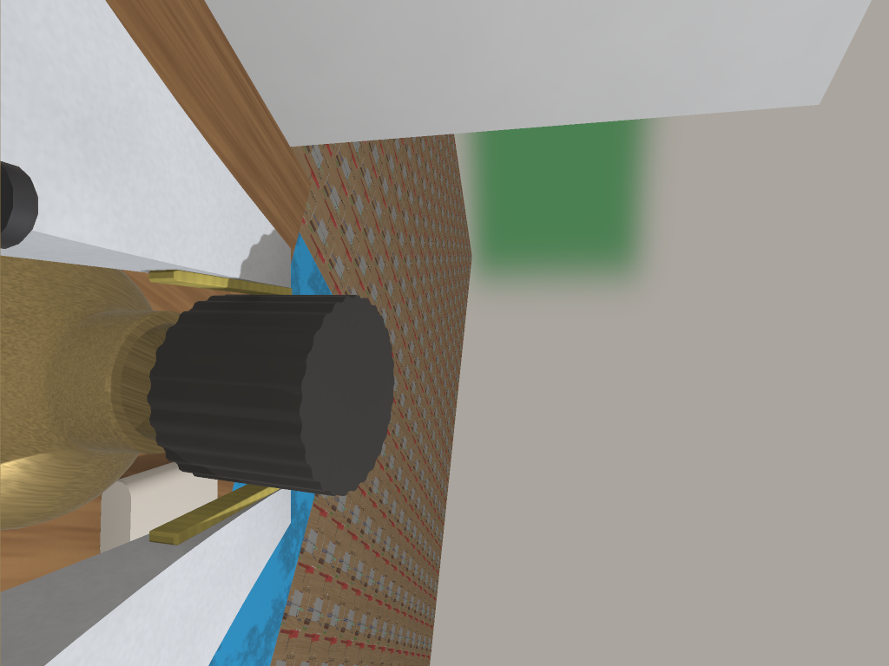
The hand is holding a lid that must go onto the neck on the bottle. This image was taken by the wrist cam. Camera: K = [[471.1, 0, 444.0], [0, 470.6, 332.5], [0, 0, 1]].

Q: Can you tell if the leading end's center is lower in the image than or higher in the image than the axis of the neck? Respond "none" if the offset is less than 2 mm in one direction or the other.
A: none
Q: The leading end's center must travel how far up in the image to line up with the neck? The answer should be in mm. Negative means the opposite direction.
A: 0.3
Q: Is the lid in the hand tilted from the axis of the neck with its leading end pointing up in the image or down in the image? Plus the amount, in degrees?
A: Up, 2.3°
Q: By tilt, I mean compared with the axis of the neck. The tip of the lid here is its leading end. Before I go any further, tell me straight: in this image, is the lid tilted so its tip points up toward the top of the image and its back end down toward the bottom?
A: Yes
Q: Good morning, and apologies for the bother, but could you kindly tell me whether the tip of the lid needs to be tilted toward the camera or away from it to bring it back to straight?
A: Toward
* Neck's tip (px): (170, 381)
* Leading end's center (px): (227, 384)
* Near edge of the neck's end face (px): (111, 379)
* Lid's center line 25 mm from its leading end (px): (351, 393)
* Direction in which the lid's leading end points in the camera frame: [-0.96, -0.03, 0.28]
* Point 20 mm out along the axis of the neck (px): (268, 383)
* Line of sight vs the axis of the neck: 49.3°
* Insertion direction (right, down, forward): [-0.98, 0.00, 0.19]
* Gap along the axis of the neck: 11.7 mm
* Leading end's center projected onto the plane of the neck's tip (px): (171, 383)
